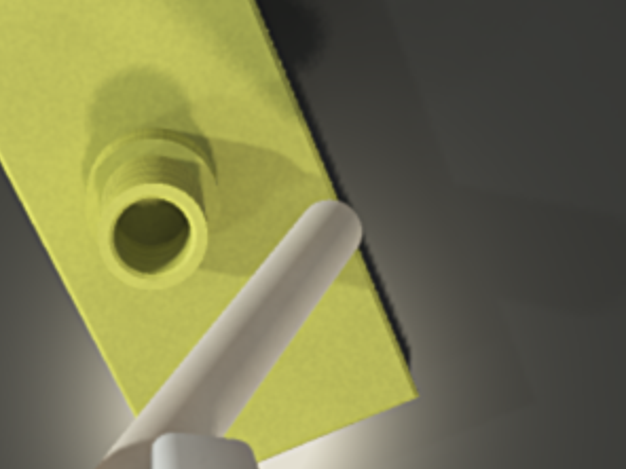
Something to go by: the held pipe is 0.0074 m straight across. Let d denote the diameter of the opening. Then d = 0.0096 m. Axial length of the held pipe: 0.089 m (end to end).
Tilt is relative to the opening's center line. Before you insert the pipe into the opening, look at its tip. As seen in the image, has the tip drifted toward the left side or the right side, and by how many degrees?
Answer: The right side, 22 degrees
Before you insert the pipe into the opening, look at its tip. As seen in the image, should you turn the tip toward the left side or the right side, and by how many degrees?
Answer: The left side, 22 degrees
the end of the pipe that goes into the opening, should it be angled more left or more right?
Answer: left
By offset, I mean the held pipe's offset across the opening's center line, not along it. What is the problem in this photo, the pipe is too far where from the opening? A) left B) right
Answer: B
